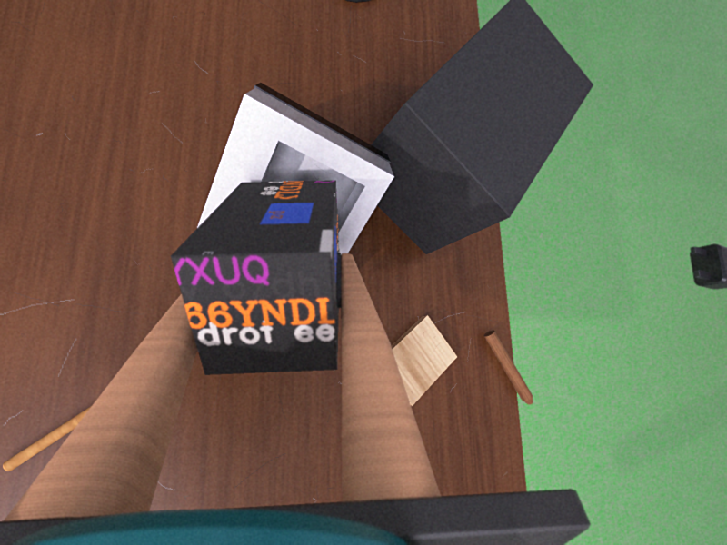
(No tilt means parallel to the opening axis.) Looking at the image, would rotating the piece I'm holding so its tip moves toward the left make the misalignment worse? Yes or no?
No
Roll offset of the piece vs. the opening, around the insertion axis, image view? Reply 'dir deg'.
ccw 29.6
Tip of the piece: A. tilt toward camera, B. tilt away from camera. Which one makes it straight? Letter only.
A
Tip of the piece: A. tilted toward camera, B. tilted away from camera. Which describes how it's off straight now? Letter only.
B
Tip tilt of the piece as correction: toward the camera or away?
As correction, the tip should be tilted 4.0° toward the camera.
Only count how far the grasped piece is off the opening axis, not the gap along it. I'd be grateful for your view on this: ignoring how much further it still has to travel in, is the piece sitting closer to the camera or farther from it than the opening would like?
farther
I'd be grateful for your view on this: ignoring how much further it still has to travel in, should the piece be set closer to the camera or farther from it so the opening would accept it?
closer
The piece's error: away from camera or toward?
Away from the camera.
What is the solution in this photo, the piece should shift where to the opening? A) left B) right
B
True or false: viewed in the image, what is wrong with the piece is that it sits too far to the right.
False
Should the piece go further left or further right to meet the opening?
right
